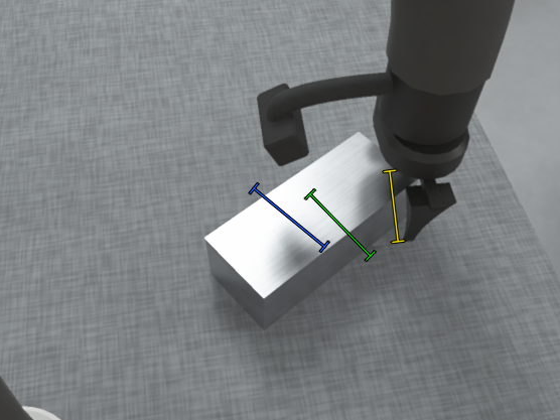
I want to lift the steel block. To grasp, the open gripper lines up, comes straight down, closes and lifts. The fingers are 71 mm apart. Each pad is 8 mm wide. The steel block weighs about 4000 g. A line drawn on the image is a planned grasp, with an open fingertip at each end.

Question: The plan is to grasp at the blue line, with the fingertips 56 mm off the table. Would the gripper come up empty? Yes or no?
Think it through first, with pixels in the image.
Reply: Open fingertips: [253, 188] and [324, 246]
Way in: clear.
Between the pads: nothing. They close 4 mm short of it.
Answer: Yes
